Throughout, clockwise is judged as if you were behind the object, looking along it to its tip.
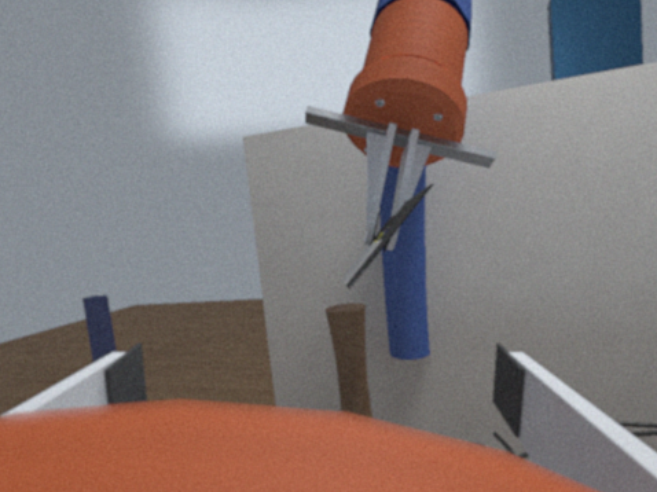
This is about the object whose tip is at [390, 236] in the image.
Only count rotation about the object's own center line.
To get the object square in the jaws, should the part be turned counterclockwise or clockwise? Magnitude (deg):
25° clockwise
